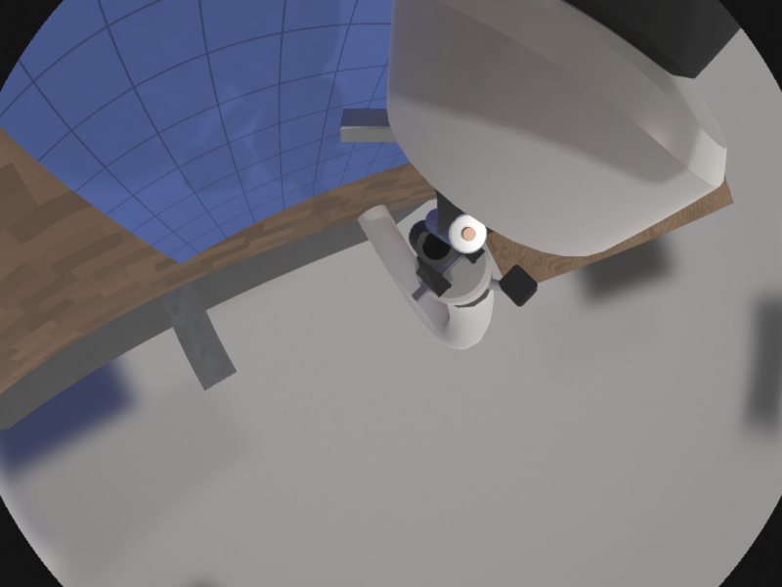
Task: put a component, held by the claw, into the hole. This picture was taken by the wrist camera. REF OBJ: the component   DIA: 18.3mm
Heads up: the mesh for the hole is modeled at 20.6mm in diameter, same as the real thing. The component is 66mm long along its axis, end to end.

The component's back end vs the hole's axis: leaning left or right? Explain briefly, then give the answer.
Tip at (438, 221)
50 mm back along its center line: (459, 229)
If it were straight, that would be at (465, 235)
The difference has a component of 6.5 px left
At about 1.85 px/mm, that's 6.5 / 1.85 = 3.5 mm
Its back end leans asin(3.5 / 50) = 4° that way, so its tip points right
Answer: Left

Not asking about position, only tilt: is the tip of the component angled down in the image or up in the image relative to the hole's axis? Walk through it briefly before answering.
Tip at (438, 221)
50 mm back along its center line: (459, 229)
If it were straight, that would be at (465, 235)
The difference has a component of 5.5 px up in the image
At about 1.96 px/mm, that's 5.5 / 1.96 = 2.8 mm
Its back end leans asin(2.8 / 50) = 3° that way, so its tip points down in the image
Answer: Down

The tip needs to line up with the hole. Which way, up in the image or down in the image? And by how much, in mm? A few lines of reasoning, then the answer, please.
Tip at (438, 221), hole at (436, 245)
Gap along the axis ≈ 0.8 mm
Pushed straight in, it lands at (438, 221)
Its miss has a component of 24.5 px up in the image
Scale that way ≈ 1.43 px/mm
Offset = 24.5 / 1.43 = 17.1 mm
Answer: Down, 17.1 mm

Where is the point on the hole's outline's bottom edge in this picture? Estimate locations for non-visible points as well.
(436, 260)

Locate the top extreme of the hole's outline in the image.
(437, 231)

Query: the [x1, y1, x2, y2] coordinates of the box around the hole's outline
[422, 231, 450, 260]

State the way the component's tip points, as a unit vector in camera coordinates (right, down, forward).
[-0.04, -0.33, 0.94]

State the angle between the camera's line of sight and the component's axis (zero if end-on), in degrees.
13°

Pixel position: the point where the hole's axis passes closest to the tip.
(437, 246)
